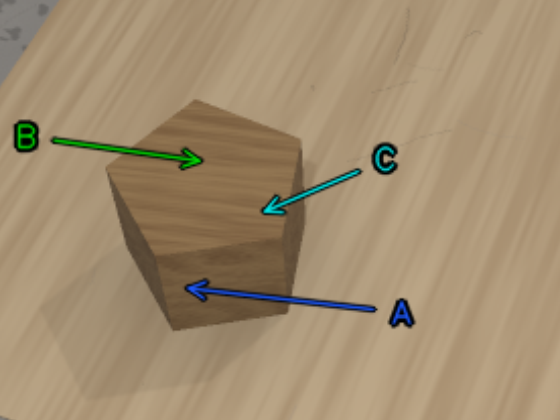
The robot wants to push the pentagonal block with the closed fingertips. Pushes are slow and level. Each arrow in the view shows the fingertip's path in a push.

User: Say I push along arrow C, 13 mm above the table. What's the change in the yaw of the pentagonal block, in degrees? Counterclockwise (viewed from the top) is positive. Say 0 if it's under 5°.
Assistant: 0
